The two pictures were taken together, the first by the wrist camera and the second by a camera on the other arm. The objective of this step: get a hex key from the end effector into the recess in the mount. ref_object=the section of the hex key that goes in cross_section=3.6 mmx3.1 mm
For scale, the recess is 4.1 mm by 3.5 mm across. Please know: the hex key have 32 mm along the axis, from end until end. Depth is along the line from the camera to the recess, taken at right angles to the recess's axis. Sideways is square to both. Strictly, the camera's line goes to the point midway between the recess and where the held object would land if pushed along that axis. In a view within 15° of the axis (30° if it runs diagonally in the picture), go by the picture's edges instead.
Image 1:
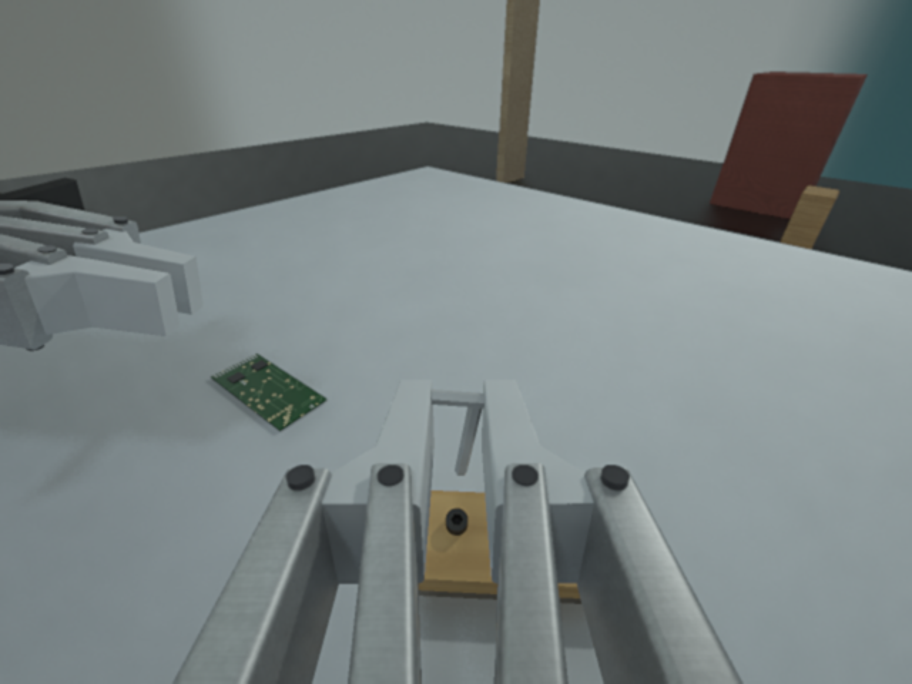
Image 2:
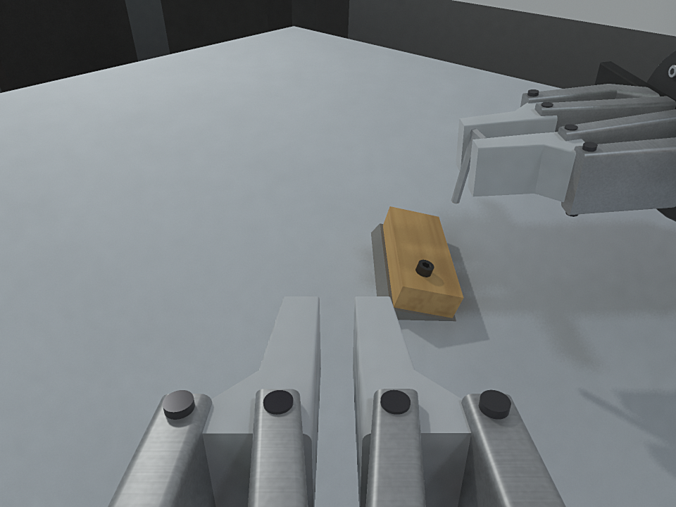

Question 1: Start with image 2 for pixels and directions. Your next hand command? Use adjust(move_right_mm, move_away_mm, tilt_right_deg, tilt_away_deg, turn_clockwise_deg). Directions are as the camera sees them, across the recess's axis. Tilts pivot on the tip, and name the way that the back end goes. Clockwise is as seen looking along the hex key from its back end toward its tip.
adjust(0.2, -1.3, 7, -4, 3)
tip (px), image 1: (460,471)
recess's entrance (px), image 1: (456,519)
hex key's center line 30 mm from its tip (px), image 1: (476,401)
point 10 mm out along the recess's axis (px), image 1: (456,507)
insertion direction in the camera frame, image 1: [0.00, 0.69, 0.72]
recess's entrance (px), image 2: (426,264)
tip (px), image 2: (455,202)
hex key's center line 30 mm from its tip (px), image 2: (475,134)
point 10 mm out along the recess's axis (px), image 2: (434,248)
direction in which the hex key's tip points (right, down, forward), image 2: [-0.15, 0.85, 0.51]
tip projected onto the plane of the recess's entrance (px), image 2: (426,263)
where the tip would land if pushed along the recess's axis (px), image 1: (460,520)
